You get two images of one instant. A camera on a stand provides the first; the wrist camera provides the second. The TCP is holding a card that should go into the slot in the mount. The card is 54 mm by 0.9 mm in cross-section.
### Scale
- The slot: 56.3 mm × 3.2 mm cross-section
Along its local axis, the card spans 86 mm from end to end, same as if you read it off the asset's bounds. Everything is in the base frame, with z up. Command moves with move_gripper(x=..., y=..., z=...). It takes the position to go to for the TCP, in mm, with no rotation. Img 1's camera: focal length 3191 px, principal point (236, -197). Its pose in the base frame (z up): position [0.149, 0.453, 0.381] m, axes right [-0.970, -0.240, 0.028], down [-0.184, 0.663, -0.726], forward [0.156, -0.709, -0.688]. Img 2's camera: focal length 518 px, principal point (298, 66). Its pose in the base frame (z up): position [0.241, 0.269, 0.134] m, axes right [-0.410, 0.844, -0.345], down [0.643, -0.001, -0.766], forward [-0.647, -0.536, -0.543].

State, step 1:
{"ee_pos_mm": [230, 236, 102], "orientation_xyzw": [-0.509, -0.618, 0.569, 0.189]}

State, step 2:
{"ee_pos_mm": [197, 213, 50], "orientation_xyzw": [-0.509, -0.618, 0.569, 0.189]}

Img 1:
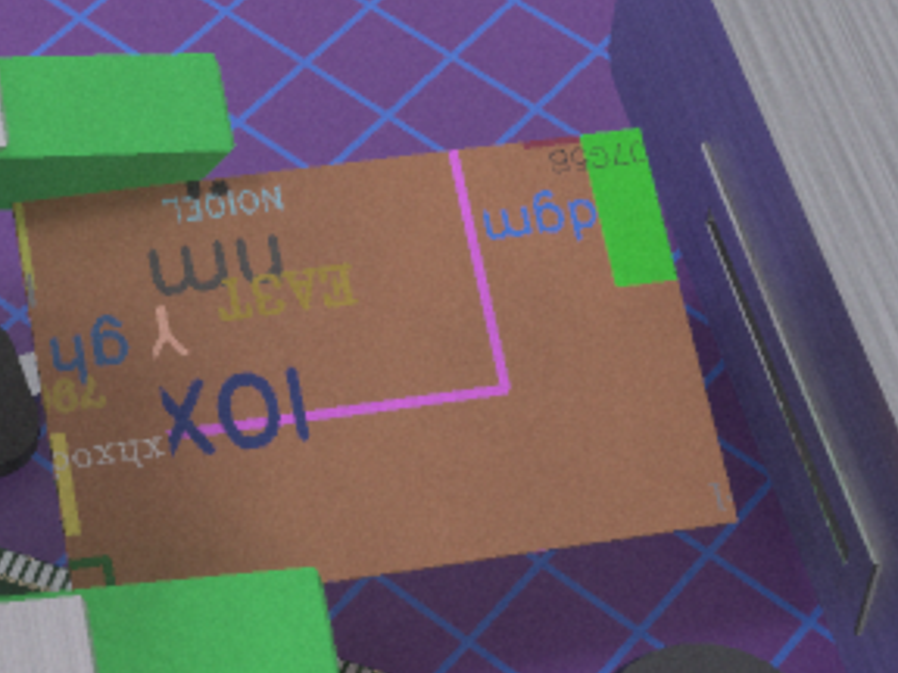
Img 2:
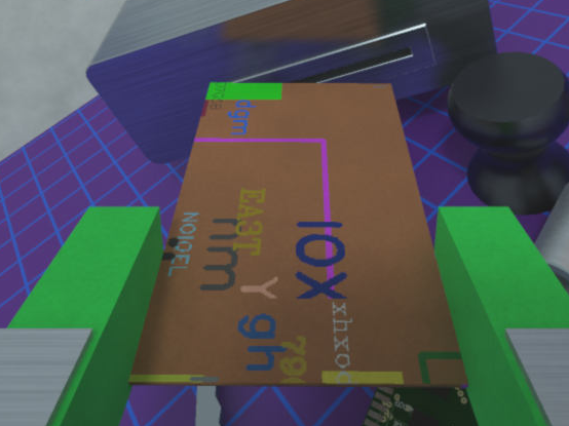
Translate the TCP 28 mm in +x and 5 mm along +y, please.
move_gripper(x=225, y=218, z=50)
